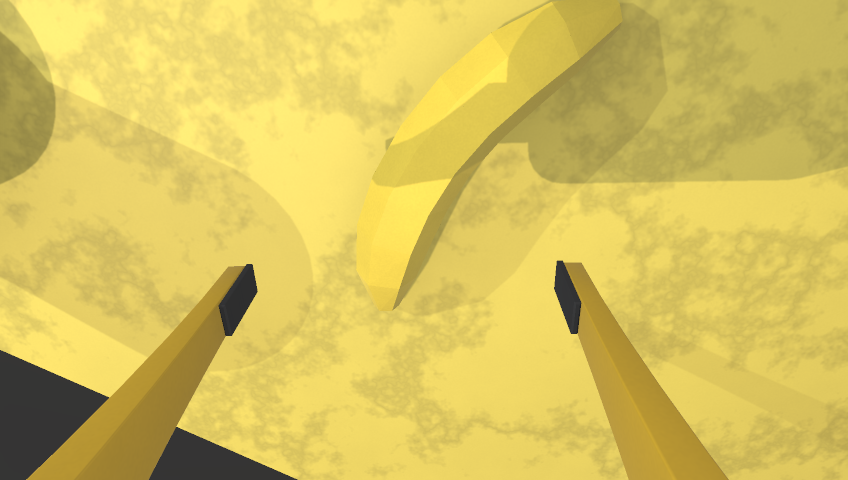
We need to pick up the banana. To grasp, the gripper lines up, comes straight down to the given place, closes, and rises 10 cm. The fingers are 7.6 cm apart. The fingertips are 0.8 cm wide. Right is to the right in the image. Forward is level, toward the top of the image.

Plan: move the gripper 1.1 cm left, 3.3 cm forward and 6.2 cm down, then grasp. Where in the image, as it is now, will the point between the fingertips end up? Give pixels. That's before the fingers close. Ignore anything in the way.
(380, 94)

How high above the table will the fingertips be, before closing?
1.1 cm

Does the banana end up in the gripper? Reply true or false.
false

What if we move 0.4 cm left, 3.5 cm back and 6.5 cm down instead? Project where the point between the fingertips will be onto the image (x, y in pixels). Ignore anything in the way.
(404, 270)

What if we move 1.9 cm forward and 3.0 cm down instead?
(408, 166)
